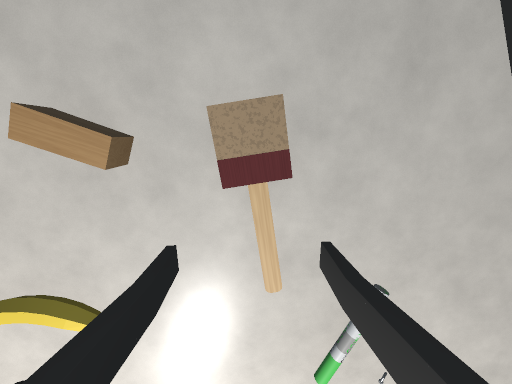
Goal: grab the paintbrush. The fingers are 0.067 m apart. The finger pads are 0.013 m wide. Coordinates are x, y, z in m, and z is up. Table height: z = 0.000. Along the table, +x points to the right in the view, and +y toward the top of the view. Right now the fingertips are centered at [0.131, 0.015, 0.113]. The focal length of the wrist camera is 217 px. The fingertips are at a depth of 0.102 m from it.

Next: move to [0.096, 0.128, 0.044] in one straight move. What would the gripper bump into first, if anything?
Nothing
